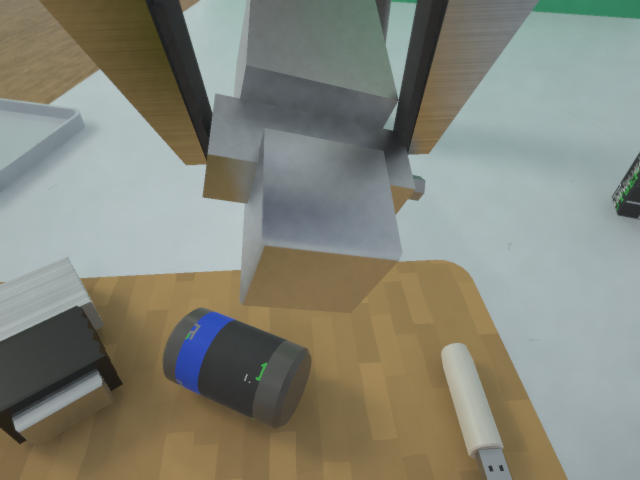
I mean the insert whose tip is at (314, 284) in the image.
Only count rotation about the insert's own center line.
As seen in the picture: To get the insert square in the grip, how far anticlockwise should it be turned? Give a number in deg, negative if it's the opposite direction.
+18
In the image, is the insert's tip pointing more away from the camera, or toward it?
toward
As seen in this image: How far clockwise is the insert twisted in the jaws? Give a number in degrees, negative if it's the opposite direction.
+18
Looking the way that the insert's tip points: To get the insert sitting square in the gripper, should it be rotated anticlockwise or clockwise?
clockwise
